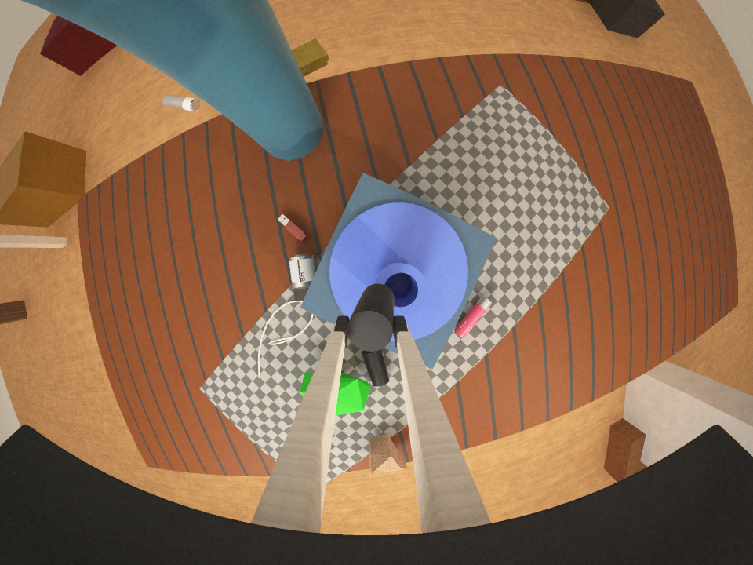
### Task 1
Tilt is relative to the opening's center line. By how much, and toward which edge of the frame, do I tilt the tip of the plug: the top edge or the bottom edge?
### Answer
15.2° toward the bottom edge

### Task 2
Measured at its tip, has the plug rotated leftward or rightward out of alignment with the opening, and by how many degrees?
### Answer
Rightward, 4.6°

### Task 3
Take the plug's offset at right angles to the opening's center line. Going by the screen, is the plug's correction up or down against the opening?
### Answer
The correction is up on the screen.

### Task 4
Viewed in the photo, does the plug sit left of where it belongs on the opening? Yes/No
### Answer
Yes

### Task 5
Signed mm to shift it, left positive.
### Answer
-13.9 mm

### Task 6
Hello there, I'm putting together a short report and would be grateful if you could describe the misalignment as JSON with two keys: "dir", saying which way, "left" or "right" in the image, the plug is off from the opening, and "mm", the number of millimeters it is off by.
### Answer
{"dir": "left", "mm": 13.9}
